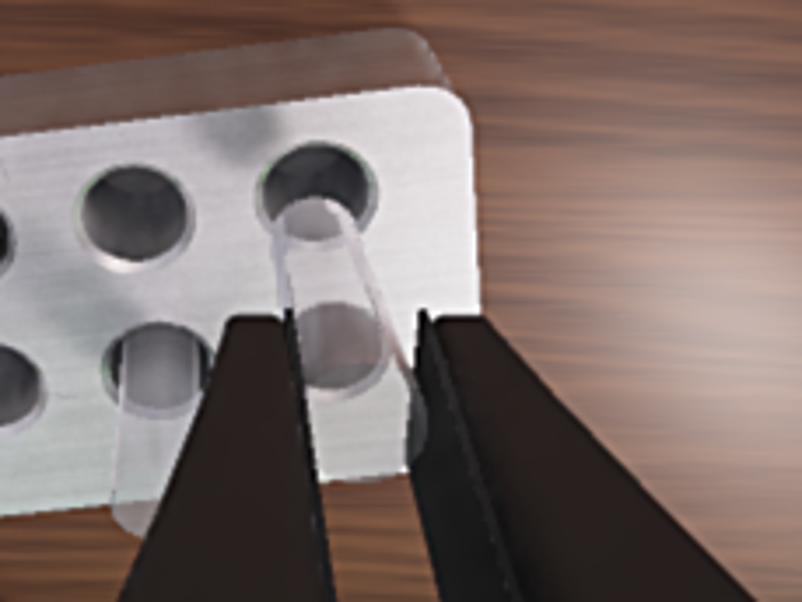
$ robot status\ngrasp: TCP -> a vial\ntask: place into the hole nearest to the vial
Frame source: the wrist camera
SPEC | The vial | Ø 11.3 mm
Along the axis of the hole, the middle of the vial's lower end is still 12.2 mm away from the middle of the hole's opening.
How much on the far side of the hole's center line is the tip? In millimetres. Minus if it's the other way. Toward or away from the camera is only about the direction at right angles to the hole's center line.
-0.8
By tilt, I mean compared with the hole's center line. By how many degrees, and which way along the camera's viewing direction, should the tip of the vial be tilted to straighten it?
10° toward the camera
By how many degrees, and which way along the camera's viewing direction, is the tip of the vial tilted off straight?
10° away from the camera
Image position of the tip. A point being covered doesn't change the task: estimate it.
[313, 238]
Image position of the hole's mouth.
[316, 197]
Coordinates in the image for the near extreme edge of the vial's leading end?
[305, 201]
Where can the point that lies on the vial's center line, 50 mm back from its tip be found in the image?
[361, 420]
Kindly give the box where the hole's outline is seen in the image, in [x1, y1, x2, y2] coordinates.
[262, 148, 370, 245]
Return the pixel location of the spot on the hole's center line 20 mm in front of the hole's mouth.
[333, 271]
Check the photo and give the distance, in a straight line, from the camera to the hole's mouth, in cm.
16.6 cm
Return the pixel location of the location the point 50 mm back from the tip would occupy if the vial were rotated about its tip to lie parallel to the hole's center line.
[371, 510]
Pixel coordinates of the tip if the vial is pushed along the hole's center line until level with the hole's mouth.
[304, 194]
